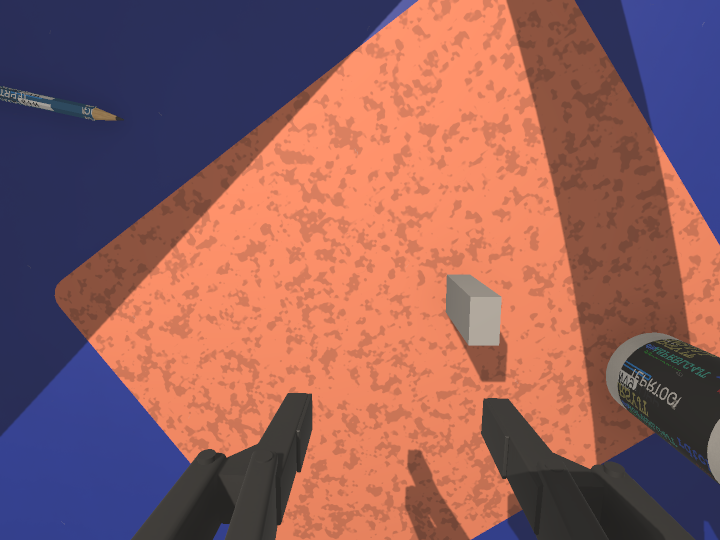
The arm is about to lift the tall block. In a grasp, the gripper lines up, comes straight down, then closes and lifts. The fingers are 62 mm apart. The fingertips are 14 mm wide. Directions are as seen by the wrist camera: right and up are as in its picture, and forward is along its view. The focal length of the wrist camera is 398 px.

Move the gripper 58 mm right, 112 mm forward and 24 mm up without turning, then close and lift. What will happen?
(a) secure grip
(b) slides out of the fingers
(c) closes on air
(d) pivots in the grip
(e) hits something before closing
a

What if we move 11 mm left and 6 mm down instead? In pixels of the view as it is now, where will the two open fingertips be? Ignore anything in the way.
(283, 428) and (452, 433)

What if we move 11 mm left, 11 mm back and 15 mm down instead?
(275, 467) and (459, 473)

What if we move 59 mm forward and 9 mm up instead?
(326, 353) and (446, 356)

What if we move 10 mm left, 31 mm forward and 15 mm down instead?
(298, 420) and (438, 424)
